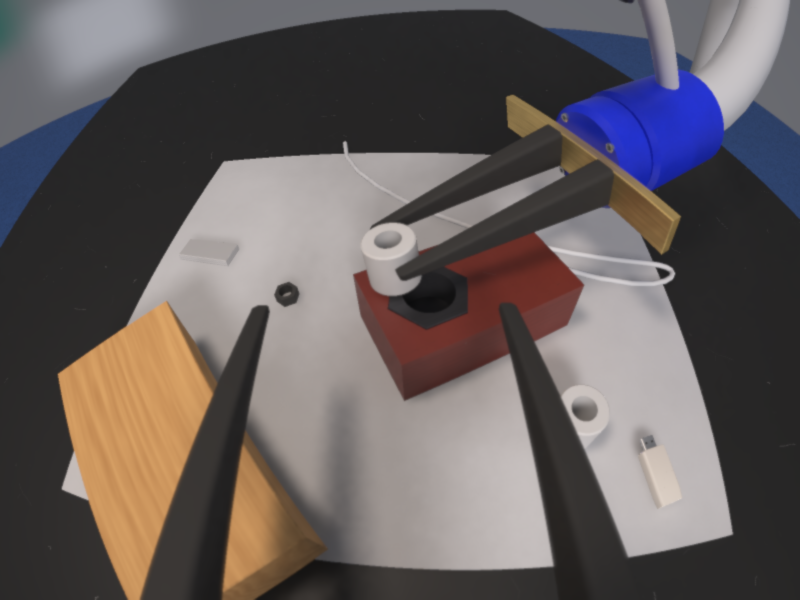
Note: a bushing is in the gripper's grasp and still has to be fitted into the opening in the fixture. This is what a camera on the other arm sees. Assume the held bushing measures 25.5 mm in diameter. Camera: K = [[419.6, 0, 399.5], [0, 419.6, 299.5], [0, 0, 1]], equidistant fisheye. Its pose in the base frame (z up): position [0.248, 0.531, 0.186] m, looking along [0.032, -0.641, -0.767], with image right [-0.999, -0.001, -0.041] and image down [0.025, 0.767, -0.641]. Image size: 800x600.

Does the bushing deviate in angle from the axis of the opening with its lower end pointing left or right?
right
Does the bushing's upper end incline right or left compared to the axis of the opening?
left
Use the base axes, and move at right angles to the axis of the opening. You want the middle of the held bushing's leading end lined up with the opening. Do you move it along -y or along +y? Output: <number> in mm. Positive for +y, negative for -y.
9.3
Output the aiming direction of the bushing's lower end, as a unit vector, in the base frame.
[-0.10, 0.04, -0.99]
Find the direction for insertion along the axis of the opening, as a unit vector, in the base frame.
[0.00, 0.00, -1.00]
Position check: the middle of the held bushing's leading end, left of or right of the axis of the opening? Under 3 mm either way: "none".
left
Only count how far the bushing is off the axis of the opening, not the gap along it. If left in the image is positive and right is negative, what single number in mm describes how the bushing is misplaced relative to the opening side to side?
+15.8 mm
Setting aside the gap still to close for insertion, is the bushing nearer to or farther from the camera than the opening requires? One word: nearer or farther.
farther
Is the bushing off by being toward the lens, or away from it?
Away from the lens, 9.3 mm.
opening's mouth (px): x=428, y=291
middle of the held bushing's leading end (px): x=395, y=276
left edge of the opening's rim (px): x=401, y=292
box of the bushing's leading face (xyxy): [369, 258, 421, 295]
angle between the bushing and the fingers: 84 degrees
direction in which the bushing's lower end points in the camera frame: [0.14, 0.66, 0.74]
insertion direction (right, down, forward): [0.04, 0.64, 0.77]
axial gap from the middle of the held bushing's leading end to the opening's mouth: 1.5 mm
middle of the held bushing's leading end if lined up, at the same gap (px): x=428, y=289
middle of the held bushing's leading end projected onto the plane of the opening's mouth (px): x=395, y=278
